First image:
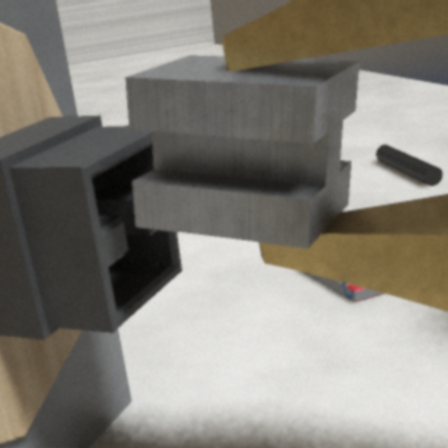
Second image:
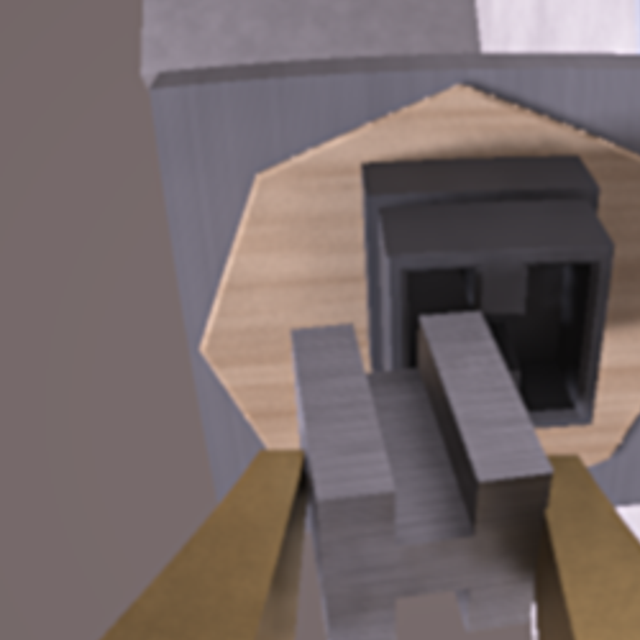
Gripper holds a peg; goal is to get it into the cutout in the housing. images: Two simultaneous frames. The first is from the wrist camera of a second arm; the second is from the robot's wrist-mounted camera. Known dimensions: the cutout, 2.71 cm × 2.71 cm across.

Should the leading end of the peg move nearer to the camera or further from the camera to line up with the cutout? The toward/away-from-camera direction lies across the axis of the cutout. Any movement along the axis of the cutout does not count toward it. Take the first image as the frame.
Further
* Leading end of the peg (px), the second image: (386, 396)
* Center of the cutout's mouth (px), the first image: (139, 226)

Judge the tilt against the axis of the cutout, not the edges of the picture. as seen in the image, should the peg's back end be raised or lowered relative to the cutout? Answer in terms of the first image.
it should be raised.

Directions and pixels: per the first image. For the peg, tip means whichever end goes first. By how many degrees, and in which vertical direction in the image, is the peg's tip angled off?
5° up
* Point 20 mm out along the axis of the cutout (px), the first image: (228, 228)

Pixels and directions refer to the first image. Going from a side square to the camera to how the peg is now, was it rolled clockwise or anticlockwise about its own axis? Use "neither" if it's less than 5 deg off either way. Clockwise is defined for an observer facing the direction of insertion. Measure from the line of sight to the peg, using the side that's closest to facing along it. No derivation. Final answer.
Anticlockwise
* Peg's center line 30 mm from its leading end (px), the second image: (428, 548)
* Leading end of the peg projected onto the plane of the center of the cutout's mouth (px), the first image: (122, 140)
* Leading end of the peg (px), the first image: (163, 139)
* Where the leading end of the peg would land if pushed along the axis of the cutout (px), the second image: (382, 361)
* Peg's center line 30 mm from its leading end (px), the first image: (316, 151)
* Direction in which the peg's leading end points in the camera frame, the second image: [-0.18, -0.61, 0.77]
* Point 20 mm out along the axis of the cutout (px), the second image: (523, 430)
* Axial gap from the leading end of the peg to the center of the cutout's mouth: 0.89 cm

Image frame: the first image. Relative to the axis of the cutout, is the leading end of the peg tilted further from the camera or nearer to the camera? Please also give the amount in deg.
Nearer, 1 deg
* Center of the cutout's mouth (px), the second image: (498, 348)
